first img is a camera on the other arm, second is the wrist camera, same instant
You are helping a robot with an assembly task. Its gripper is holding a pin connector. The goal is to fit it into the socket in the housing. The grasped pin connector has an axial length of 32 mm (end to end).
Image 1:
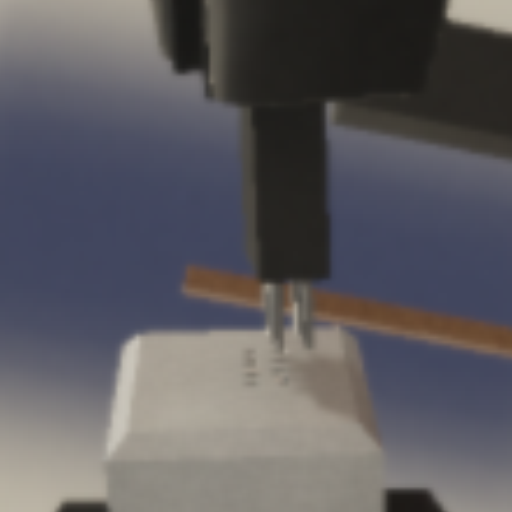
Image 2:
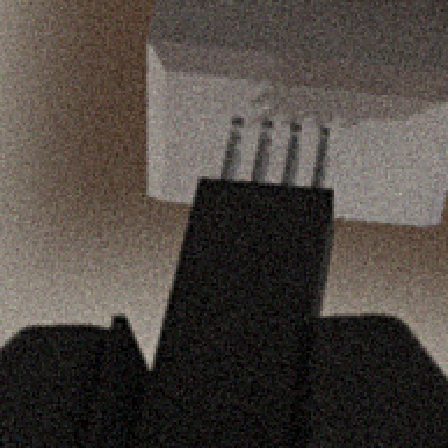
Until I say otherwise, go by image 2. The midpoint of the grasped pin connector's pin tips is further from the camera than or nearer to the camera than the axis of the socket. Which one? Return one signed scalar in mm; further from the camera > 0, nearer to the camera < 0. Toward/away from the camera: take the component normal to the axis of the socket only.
-2.1

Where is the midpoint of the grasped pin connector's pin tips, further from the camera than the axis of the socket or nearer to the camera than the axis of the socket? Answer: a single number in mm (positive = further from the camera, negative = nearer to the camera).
-2.1

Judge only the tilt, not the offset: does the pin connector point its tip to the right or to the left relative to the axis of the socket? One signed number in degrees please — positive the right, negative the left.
+3

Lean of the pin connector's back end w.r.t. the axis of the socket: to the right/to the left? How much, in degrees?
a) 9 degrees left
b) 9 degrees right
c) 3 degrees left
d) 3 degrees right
c

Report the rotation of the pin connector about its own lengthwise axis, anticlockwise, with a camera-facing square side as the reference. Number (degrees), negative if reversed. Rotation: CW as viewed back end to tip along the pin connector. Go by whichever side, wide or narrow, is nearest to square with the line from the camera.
+9
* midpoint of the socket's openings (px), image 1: (265, 366)
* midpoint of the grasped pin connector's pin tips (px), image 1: (289, 337)
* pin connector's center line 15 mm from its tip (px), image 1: (282, 168)
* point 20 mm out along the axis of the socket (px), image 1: (258, 144)
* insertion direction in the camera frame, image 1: [0.04, 0.94, 0.34]
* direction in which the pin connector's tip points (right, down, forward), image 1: [0.05, 0.95, 0.29]
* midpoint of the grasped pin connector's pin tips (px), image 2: (280, 144)
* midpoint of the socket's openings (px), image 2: (280, 135)
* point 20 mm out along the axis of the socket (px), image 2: (253, 327)
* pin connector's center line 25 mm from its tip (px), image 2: (228, 398)
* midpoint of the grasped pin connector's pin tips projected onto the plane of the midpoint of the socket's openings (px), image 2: (283, 121)
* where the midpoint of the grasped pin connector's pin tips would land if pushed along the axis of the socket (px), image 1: (289, 366)
